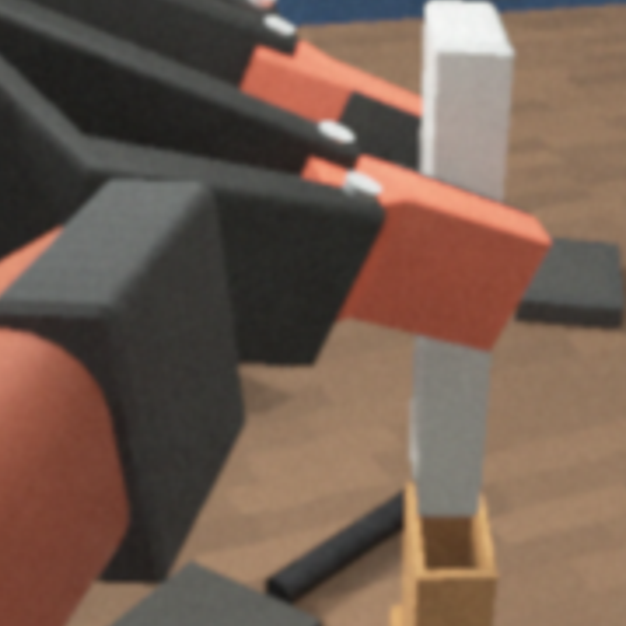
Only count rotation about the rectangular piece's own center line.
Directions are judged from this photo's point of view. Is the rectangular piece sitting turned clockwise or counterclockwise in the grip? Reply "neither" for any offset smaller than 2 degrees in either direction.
Clockwise
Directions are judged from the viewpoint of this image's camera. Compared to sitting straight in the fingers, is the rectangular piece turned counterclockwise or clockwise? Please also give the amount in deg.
Clockwise, 13 degrees
